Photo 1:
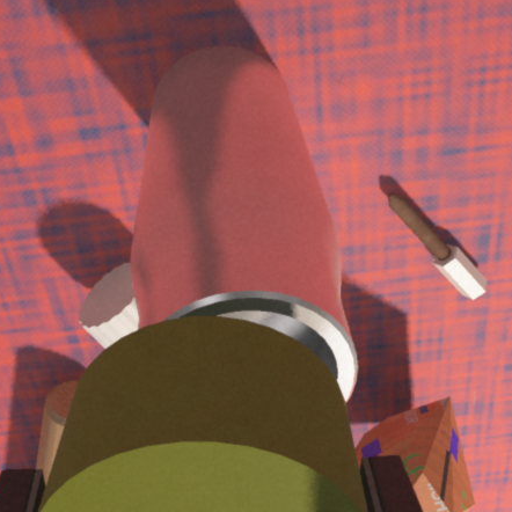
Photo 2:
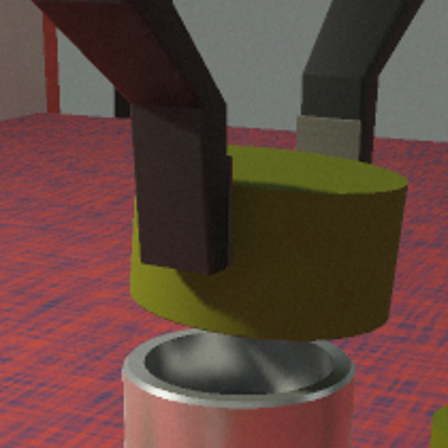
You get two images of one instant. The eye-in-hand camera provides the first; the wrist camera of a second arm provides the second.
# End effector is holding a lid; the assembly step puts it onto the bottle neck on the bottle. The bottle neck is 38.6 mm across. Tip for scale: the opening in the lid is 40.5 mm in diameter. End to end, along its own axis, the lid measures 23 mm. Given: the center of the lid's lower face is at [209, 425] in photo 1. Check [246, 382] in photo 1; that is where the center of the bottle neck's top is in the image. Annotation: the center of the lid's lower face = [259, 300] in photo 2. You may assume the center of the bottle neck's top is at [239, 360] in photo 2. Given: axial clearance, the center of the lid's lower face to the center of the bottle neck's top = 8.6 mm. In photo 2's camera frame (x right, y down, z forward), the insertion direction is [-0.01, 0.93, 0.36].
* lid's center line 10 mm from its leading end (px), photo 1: [206, 480]
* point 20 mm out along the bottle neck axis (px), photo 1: [255, 489]
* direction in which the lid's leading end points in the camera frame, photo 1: [0.01, -0.43, 0.90]
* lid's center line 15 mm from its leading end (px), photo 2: [268, 212]
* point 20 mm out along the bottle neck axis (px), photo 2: [241, 242]
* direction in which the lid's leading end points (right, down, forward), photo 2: [-0.09, 0.94, 0.34]
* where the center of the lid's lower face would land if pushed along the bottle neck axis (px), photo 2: [258, 349]
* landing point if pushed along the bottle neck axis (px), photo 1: [208, 383]
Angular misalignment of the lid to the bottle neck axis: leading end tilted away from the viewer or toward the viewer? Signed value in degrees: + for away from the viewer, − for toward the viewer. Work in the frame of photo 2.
-1.2
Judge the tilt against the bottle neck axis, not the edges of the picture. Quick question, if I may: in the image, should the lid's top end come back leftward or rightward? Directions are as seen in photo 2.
It should come back 4.5° leftward.
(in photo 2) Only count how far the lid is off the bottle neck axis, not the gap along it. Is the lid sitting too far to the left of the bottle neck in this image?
No
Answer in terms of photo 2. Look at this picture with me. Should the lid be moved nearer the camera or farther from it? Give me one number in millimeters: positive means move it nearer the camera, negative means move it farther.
+5.6 mm
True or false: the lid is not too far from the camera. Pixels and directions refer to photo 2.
False
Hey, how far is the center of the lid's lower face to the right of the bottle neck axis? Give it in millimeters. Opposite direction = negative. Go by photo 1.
-6.5
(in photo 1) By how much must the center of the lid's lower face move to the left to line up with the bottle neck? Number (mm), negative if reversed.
-6.5
